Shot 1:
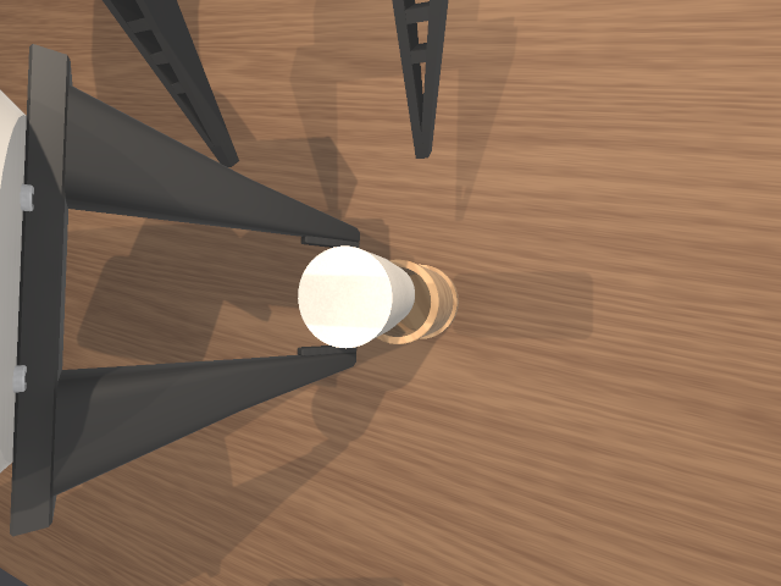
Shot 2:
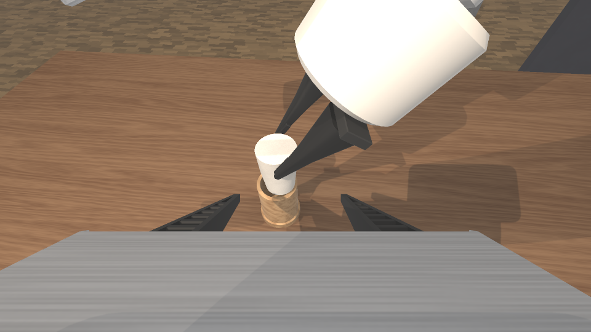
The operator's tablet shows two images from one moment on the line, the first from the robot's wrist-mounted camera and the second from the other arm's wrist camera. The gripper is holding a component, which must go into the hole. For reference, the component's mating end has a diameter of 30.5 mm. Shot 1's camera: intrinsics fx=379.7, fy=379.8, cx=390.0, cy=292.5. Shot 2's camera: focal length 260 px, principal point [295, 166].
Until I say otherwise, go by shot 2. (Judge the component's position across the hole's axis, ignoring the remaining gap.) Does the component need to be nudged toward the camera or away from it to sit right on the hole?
Away from it

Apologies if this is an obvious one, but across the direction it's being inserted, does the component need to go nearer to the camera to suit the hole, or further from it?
further

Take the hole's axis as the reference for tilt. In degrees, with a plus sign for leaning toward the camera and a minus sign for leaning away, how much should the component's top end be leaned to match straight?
+2°
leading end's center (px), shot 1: [385, 294]
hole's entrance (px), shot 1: [396, 301]
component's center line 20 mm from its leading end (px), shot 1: [370, 295]
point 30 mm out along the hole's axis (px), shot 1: [373, 302]
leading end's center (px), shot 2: [280, 182]
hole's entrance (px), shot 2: [276, 182]
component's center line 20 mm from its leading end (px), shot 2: [278, 168]
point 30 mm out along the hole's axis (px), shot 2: [273, 162]
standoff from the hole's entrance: 0.0045 m
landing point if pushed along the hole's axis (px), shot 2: [280, 185]
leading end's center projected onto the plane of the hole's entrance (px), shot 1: [388, 294]

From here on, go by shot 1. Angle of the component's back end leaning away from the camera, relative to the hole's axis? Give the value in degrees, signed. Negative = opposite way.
-1

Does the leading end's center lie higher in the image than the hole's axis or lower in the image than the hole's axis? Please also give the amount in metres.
0.0032 m higher
